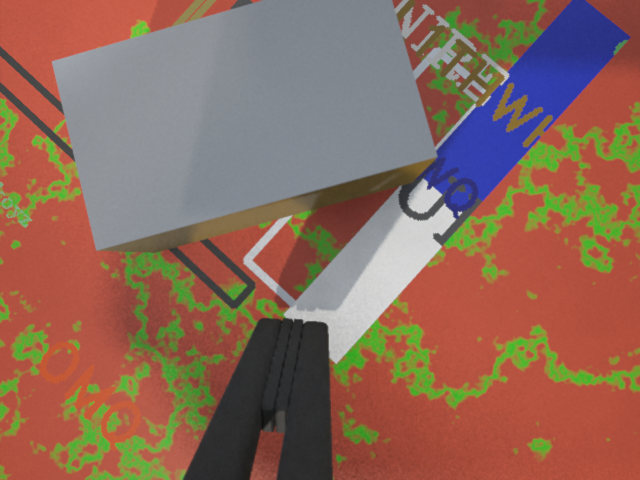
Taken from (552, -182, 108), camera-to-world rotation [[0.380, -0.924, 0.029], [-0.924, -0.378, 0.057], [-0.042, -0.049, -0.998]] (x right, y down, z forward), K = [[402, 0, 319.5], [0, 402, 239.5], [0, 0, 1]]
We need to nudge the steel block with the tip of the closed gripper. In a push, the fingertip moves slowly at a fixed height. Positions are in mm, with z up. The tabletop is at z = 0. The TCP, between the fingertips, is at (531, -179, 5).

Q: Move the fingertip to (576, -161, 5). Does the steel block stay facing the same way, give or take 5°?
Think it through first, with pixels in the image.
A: The push goes from (293, 328) to (296, 141).
In the image, it goes mostly up.
The center of mass is at (253, 129). Projected to the push's height, it's at (259, 139).
The push's line passes right of the center of mass.
Pushing up, right of the center of mass, turns it counterclockwise.
Answer: No
